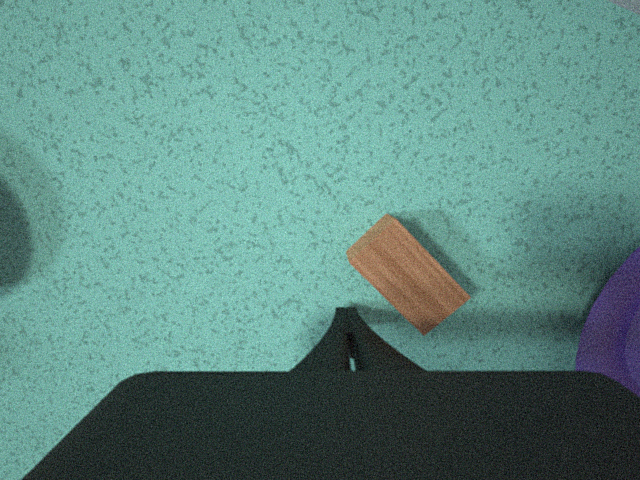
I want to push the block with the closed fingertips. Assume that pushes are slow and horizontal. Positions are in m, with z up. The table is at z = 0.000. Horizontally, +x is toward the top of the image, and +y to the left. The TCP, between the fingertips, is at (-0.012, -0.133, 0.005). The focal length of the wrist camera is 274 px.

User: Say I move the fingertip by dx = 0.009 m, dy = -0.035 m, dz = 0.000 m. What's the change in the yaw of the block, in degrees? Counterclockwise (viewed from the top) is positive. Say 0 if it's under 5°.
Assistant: 30

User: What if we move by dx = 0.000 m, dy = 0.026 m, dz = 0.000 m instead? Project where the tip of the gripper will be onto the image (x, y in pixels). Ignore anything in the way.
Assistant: (296, 317)
